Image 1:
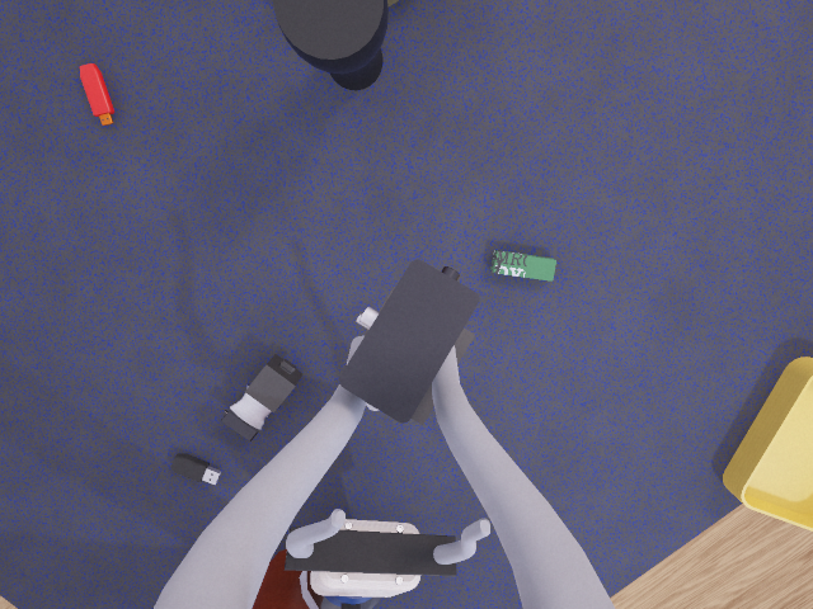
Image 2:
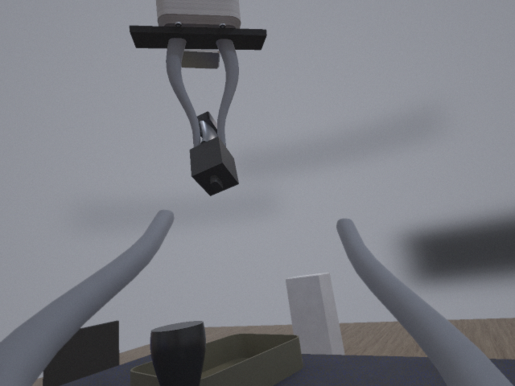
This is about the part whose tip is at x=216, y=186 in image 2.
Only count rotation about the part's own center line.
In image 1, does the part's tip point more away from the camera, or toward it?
Away

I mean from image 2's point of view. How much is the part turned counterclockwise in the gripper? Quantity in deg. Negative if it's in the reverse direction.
28.3

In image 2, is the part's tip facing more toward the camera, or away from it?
Toward

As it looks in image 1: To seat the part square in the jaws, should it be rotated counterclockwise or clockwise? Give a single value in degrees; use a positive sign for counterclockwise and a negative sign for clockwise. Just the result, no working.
28.3

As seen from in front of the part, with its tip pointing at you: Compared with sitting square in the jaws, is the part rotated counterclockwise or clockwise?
Counterclockwise

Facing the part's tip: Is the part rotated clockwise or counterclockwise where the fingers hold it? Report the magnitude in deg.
Counterclockwise, 28.3°
